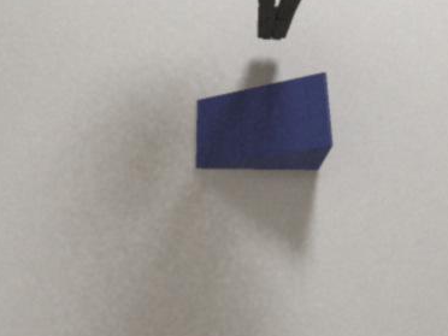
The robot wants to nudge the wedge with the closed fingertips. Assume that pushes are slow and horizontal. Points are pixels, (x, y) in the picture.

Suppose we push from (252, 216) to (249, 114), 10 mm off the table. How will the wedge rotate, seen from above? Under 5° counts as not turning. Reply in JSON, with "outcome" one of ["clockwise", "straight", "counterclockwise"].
{"outcome": "clockwise"}
